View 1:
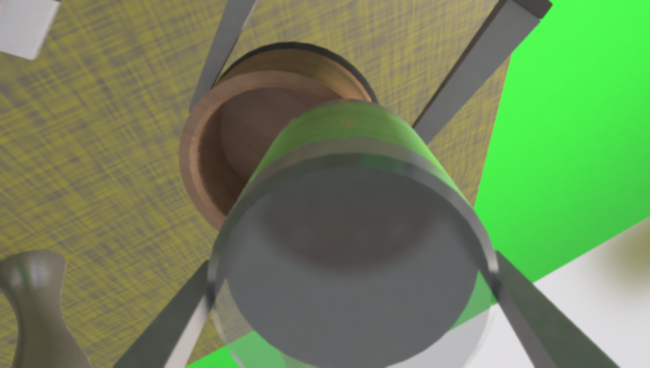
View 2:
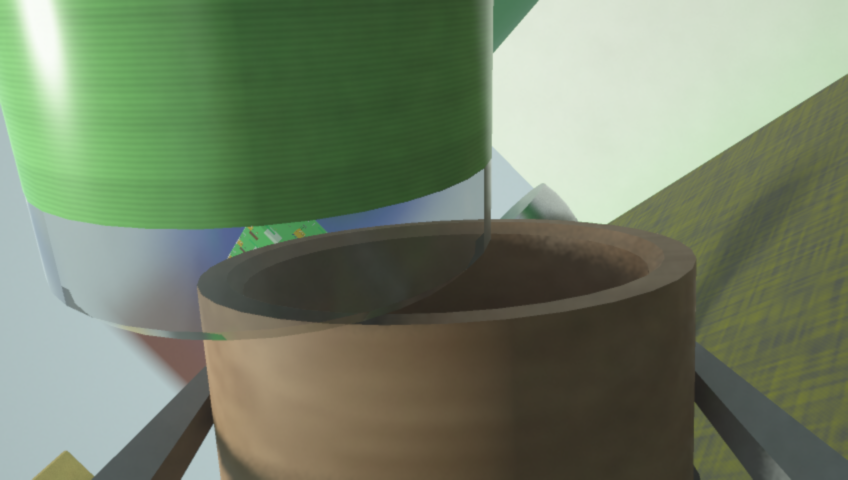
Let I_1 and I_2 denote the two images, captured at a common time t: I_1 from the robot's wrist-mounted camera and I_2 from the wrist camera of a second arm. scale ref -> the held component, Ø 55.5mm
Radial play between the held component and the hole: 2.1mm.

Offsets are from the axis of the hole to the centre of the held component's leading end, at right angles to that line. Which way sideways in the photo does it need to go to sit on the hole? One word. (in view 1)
left
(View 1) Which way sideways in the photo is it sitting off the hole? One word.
right
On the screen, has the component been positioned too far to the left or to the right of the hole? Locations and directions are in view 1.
It has been positioned too far to the right.
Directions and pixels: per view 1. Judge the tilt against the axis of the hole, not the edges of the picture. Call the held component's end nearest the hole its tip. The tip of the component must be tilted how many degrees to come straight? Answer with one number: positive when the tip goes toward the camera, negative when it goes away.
+10.9°
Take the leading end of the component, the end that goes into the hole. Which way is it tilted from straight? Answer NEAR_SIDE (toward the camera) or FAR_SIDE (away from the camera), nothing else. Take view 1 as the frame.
FAR_SIDE
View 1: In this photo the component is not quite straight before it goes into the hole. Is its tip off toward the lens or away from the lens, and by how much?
Away from the lens, 10.9°
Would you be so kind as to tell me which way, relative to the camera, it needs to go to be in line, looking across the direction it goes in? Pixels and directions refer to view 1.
Away from the camera
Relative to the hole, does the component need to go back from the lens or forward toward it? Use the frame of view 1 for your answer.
Back from the lens, 6.8 mm.
